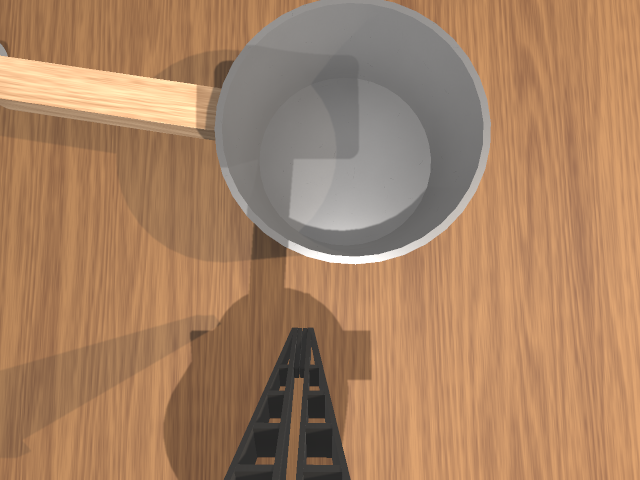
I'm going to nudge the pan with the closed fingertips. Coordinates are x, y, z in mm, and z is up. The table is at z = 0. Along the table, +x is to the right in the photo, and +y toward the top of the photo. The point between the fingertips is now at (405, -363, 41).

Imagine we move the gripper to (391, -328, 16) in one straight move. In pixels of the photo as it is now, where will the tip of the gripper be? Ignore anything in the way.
(282, 261)

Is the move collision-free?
Yes.

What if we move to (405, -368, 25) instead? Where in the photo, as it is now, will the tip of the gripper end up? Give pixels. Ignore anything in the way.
(304, 334)

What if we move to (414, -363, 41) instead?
(321, 332)
